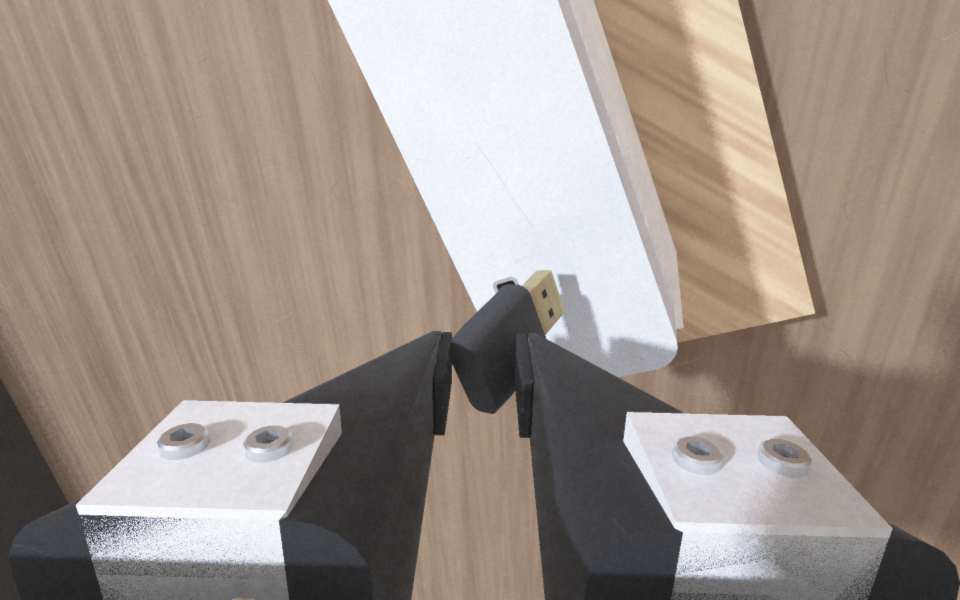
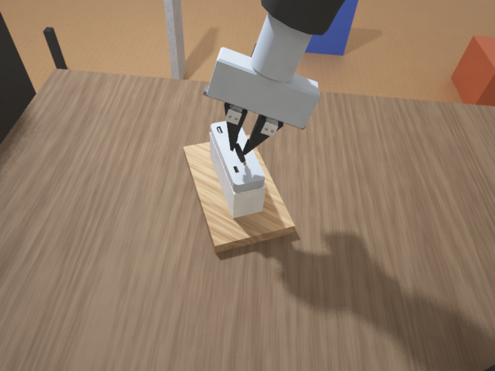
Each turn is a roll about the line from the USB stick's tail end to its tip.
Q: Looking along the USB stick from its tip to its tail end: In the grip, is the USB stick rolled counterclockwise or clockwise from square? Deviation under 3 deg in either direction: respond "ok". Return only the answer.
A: clockwise
